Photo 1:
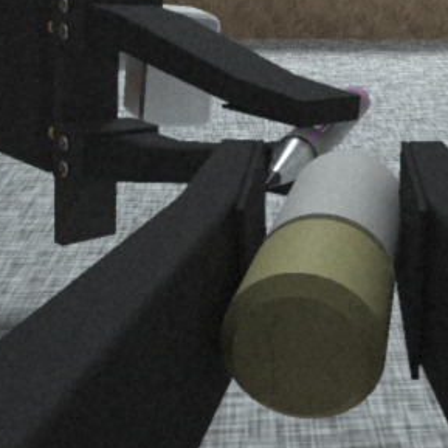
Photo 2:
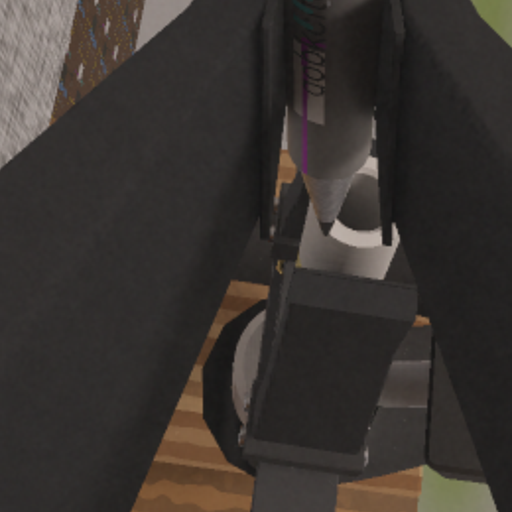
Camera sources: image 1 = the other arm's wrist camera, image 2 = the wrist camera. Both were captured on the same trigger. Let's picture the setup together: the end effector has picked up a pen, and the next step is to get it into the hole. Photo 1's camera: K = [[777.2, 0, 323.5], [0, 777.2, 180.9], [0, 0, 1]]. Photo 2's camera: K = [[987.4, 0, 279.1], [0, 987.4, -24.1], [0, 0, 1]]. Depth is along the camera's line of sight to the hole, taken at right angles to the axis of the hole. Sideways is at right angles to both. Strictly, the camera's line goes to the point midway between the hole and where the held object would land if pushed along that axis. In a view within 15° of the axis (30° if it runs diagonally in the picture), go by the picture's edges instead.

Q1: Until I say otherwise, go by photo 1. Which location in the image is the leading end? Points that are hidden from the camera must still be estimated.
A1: (265, 186)

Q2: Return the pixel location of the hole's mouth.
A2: (347, 204)

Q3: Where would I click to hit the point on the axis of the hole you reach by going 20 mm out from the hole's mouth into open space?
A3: (360, 164)

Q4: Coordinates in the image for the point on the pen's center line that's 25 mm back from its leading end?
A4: (294, 159)

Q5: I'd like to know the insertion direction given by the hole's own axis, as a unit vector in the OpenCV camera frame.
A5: [-0.14, 0.34, -0.93]

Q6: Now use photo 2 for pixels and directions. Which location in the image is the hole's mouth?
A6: (361, 199)

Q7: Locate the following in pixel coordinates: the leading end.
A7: (326, 232)

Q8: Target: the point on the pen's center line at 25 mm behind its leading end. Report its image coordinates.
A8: (328, 143)

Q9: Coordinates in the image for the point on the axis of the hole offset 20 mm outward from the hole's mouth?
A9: (378, 147)

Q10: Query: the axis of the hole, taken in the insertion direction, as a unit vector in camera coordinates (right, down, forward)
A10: [-0.07, 0.61, 0.79]

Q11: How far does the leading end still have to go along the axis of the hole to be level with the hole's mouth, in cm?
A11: 2.60 cm

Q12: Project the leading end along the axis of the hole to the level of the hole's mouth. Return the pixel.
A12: (309, 294)

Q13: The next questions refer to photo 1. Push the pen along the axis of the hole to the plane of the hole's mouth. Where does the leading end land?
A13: (232, 240)

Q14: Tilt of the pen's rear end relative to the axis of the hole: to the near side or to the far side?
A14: Far side

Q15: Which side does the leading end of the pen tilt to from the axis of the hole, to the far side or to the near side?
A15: Near side

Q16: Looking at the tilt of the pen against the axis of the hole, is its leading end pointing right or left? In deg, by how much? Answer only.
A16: Left, 5 degrees

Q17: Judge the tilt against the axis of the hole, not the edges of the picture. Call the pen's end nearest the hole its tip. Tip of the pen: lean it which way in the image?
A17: Right

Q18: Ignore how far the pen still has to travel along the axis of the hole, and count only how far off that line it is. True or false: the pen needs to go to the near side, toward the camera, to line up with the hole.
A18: True

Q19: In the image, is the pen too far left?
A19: Yes

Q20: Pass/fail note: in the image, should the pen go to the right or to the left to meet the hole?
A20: To the right
